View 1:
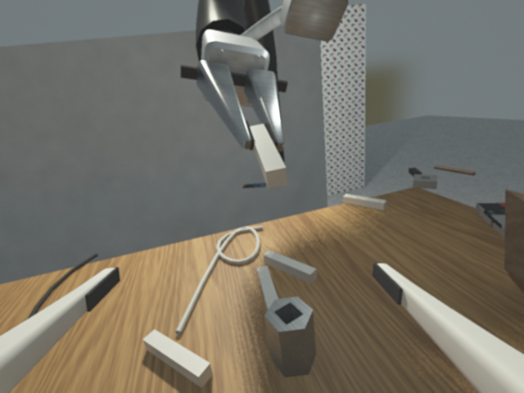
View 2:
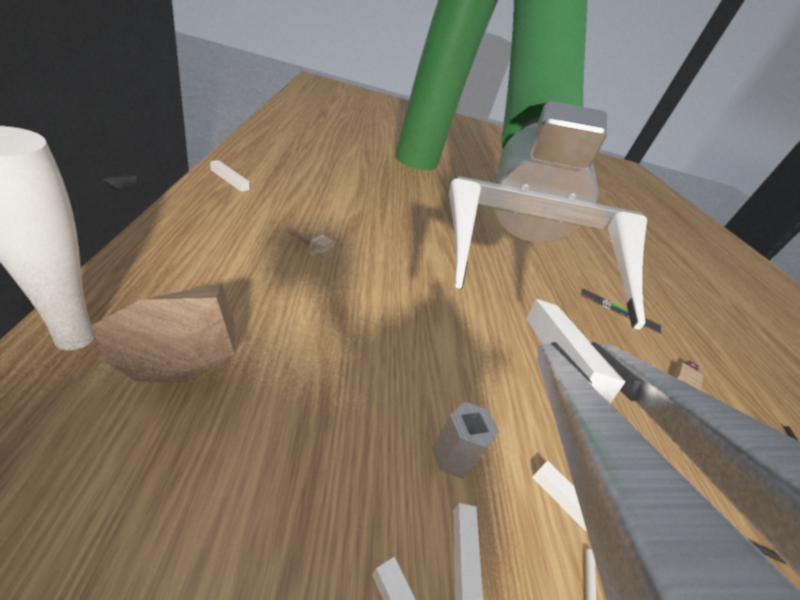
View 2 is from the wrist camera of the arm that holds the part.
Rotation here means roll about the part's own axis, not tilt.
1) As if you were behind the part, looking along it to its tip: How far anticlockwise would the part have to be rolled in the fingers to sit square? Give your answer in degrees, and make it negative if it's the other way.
18

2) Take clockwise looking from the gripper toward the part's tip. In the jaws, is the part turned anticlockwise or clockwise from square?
Clockwise
